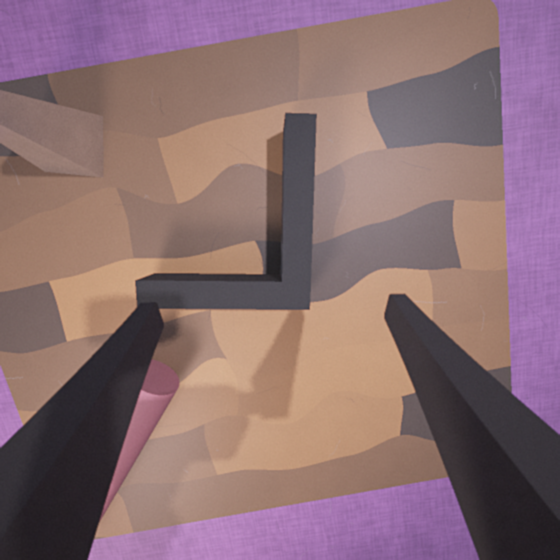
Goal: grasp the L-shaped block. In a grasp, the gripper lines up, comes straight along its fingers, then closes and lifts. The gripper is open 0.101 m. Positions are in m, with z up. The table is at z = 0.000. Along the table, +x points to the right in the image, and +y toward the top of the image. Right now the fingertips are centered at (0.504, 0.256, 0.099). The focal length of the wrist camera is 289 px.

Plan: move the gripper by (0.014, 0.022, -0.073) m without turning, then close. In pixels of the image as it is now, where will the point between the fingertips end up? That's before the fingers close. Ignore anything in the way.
(293, 248)

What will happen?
It's held firmly, and lifts cleanly.

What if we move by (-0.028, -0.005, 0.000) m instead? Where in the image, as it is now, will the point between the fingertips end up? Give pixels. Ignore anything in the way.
(210, 319)

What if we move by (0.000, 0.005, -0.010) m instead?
(274, 293)
